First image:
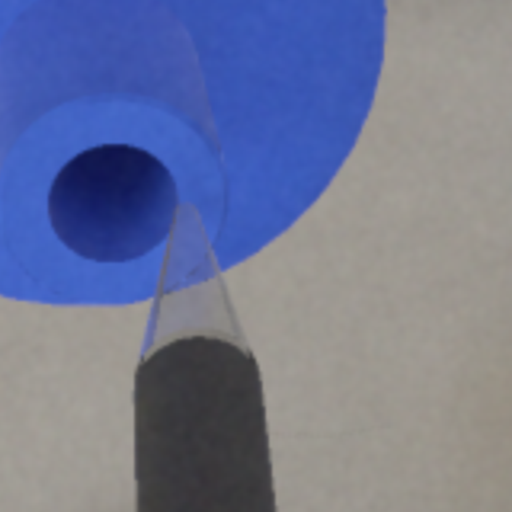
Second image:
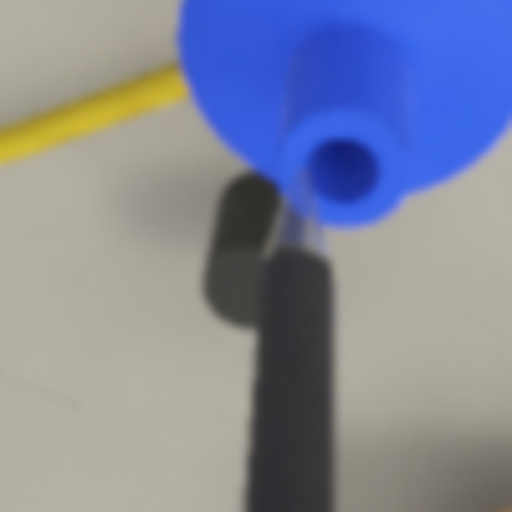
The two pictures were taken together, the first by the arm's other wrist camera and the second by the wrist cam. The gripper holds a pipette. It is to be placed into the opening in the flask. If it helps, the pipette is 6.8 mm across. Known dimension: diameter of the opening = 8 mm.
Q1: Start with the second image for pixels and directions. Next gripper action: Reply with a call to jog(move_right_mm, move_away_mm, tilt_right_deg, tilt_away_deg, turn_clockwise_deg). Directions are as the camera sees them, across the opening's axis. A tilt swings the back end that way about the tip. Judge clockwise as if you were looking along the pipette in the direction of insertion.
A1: jog(4.3, -0.1, -3, 3, 0)
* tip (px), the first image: (186, 212)
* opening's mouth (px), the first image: (113, 203)
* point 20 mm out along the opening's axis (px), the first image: (135, 362)
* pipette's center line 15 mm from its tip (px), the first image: (194, 342)
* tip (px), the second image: (300, 172)
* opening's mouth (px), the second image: (342, 170)
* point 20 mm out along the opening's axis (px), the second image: (332, 287)
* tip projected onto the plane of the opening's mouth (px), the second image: (301, 166)
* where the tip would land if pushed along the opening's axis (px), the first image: (184, 203)
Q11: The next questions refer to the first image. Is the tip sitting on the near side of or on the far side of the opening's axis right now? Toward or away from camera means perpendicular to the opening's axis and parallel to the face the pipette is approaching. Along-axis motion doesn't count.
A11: far side
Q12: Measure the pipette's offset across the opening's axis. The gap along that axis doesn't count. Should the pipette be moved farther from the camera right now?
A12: No
